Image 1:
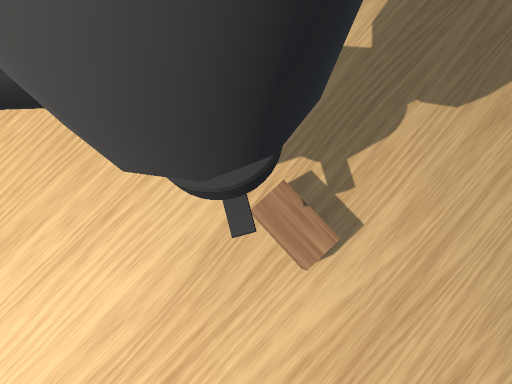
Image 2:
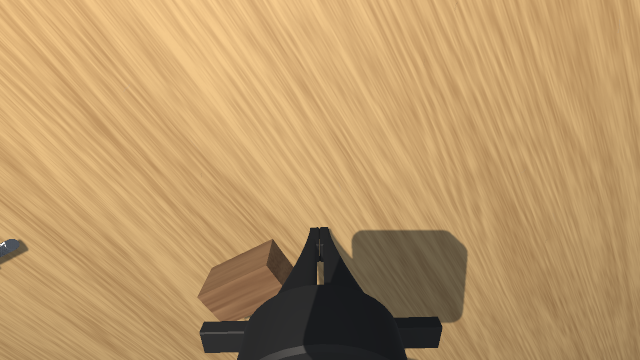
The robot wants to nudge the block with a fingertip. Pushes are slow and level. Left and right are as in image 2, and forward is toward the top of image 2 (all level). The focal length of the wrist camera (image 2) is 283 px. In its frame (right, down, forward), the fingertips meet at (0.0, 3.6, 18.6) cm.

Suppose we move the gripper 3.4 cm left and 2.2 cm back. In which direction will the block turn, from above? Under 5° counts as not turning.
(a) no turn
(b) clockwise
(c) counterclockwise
a

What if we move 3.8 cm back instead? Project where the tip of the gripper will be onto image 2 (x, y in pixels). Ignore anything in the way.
(319, 280)

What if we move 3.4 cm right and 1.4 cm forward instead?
(373, 216)

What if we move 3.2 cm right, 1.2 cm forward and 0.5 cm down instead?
(367, 215)
